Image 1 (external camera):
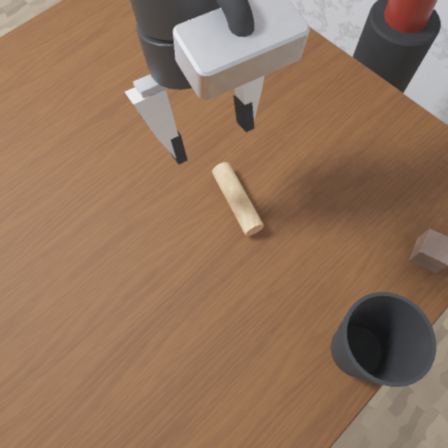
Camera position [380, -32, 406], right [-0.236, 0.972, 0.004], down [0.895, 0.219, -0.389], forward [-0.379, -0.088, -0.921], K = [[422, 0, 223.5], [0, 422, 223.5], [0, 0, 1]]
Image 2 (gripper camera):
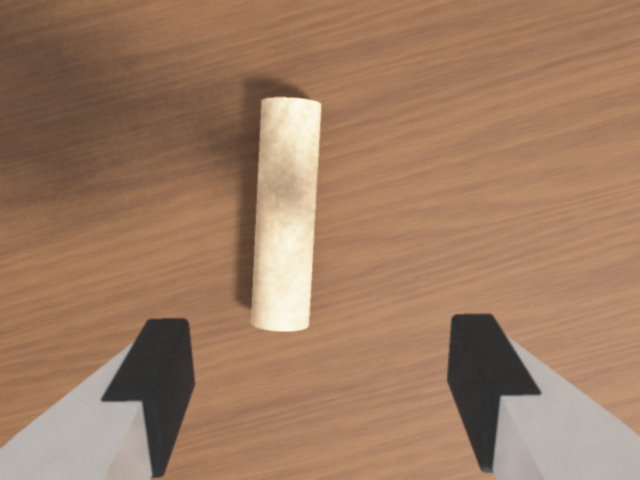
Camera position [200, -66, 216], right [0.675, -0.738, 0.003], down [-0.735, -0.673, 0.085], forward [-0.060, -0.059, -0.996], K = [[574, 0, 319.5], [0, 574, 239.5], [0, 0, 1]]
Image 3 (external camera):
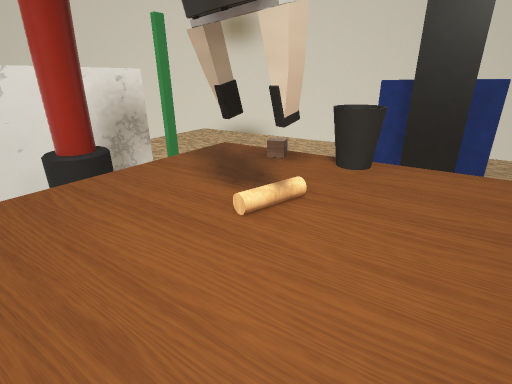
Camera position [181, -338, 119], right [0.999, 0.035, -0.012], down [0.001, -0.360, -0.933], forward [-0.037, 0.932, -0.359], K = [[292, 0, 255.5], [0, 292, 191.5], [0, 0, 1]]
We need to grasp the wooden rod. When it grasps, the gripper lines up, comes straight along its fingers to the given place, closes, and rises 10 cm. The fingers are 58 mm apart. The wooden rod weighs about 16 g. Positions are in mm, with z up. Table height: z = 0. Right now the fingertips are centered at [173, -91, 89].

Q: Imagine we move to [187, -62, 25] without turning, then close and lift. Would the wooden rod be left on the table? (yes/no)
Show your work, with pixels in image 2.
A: Open fingertips: [196, 211] and [370, 209]
Their height above the table: 25 mm
Way in: clear.
Between the pads: nothing. They close 2 mm short of it.
Answer: yes

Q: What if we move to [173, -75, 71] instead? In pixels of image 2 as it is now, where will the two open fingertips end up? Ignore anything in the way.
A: [162, 294] and [389, 290]

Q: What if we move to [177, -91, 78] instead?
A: [211, 330] and [448, 327]
